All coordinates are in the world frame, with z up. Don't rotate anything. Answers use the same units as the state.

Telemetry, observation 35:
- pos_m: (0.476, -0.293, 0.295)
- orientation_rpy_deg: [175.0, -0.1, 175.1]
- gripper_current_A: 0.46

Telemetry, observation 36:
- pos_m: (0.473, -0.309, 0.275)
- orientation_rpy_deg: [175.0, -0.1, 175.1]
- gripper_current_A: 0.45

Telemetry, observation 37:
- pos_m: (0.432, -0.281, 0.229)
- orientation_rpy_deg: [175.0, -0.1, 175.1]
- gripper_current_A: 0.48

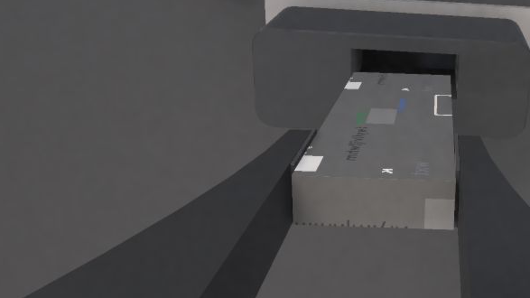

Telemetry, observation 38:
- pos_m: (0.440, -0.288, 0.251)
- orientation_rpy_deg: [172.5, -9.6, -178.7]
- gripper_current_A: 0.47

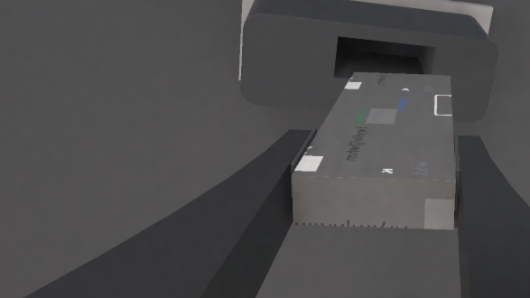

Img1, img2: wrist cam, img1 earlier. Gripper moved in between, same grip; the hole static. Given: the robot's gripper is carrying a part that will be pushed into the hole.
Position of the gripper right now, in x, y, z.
(0.440, -0.288, 0.251)
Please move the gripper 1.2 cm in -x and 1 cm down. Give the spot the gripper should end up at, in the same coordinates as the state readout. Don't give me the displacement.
(0.428, -0.288, 0.241)
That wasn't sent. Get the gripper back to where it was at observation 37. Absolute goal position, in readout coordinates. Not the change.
(0.432, -0.281, 0.229)
